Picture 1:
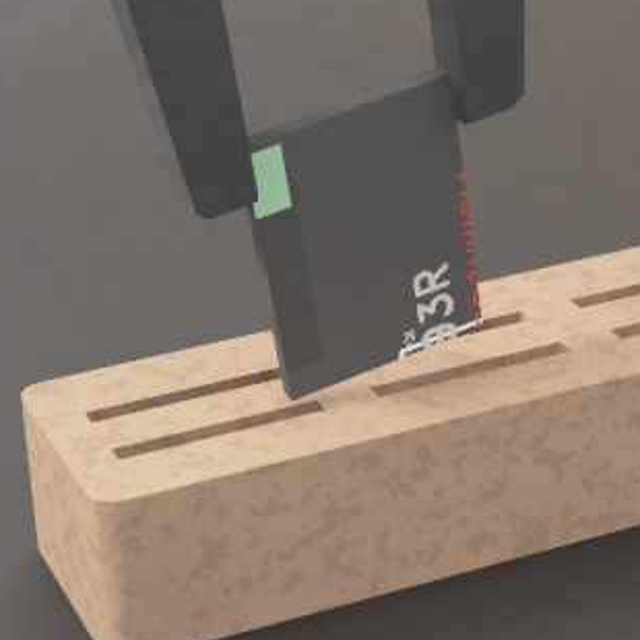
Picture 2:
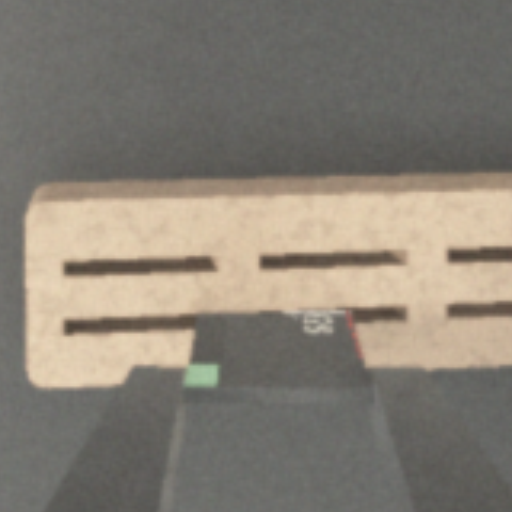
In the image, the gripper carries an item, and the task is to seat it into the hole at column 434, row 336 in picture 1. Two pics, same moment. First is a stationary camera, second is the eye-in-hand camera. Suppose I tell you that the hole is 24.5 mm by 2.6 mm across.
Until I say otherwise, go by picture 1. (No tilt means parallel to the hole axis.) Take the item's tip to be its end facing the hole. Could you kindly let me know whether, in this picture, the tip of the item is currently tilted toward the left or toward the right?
The tip is tilted toward the right.
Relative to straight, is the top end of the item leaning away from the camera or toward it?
It leans 6.3 degrees toward the camera.
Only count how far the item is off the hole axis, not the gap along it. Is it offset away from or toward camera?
Toward
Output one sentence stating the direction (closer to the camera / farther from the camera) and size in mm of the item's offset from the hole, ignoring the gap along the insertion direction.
The item is 11.9 mm closer to the camera.
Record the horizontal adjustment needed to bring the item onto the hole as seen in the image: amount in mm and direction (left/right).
5.8 mm right
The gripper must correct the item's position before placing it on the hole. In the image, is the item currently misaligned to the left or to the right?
To the left
